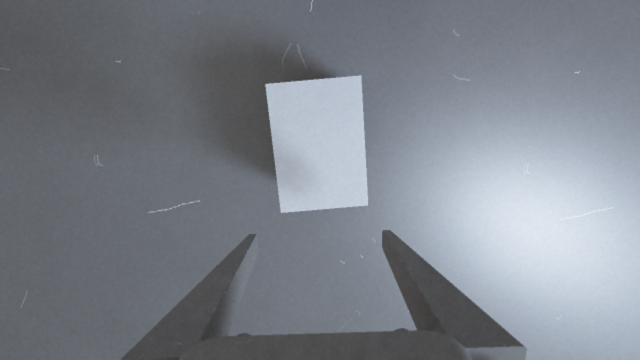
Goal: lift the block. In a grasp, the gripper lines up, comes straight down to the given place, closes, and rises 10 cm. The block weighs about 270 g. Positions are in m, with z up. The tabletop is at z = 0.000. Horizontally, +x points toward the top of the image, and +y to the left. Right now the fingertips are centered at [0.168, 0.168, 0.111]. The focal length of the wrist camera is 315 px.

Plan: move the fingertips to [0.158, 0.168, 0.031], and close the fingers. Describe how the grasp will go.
The fingers miss it, and close on air.
